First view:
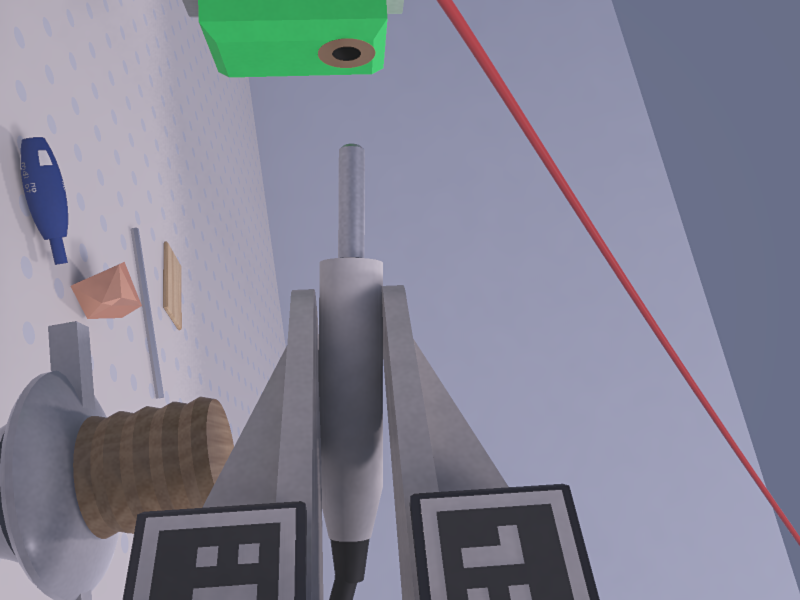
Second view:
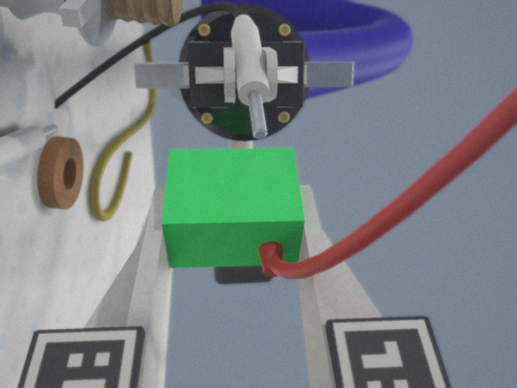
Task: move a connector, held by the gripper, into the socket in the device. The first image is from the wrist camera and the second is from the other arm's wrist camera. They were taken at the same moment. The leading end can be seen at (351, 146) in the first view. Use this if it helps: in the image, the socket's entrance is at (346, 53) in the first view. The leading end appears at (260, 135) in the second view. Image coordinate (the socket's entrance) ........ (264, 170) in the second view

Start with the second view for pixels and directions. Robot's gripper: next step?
Tilt the connector's rear end 3° right and 4° away from the camera, pivoting on its leading end. Move the connector 2.8 mm towards the camera. Then push it straight in.

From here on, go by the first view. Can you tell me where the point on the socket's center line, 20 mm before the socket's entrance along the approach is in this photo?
(352, 172)

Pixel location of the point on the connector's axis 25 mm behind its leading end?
(351, 309)

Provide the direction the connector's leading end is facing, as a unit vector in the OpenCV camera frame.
[0.00, -1.00, 0.10]

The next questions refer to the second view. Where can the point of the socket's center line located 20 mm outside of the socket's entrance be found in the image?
(259, 119)

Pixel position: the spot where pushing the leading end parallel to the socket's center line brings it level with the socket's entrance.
(263, 178)

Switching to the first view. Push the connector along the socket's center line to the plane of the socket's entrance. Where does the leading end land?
(346, 44)

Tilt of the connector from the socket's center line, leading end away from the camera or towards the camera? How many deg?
3° towards

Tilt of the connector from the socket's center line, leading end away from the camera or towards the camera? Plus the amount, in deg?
3° towards
